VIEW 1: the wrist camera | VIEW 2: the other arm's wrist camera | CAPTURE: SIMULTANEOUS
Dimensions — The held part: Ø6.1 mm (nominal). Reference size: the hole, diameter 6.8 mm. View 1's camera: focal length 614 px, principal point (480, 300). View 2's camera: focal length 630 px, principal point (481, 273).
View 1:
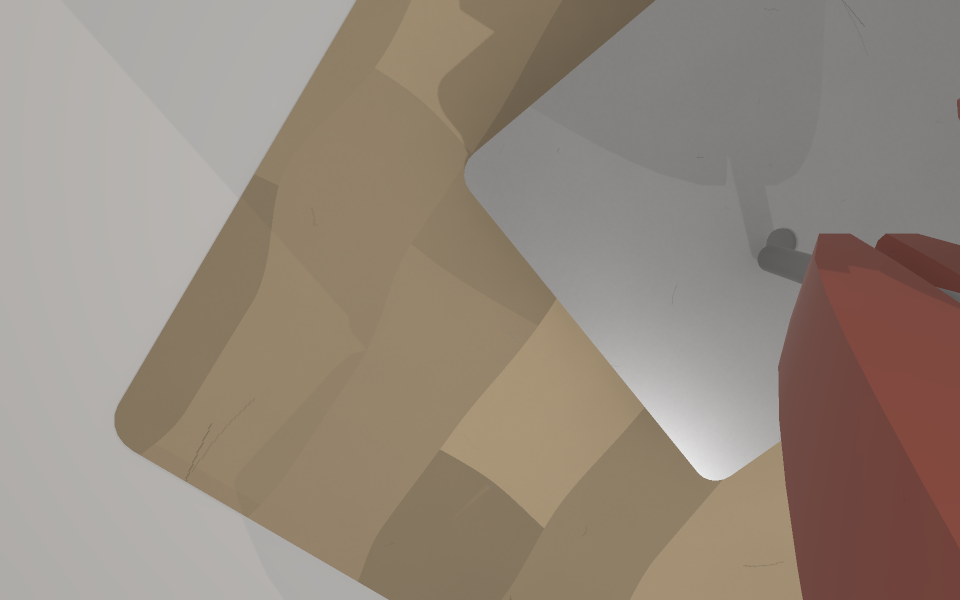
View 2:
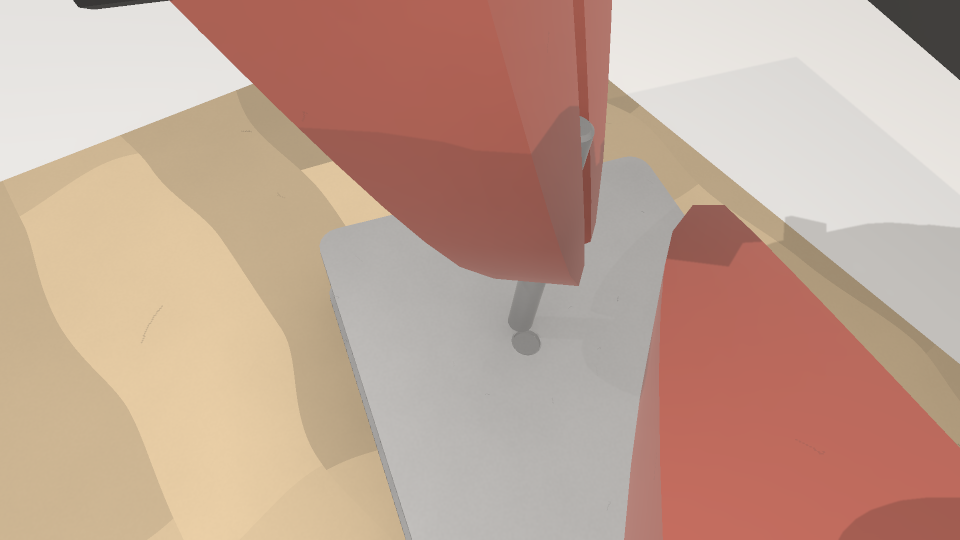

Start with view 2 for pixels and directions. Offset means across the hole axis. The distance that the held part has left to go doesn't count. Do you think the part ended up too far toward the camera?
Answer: No
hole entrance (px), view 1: (782, 243)
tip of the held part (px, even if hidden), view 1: (769, 257)
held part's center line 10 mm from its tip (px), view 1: (791, 264)
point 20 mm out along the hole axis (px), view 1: (831, 256)
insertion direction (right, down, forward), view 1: [0.00, -0.21, 0.98]
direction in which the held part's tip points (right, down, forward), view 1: [0.00, -0.21, 0.98]
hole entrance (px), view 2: (526, 341)
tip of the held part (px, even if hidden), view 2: (519, 322)
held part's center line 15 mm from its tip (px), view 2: (529, 290)
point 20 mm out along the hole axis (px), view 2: (540, 299)
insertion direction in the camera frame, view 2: [-0.09, 0.55, 0.83]
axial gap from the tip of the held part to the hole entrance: 1.9 mm
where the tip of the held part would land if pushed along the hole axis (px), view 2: (518, 326)
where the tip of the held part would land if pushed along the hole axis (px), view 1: (765, 256)
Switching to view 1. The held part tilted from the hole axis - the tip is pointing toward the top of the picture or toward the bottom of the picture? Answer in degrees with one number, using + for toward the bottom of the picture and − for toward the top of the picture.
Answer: 0
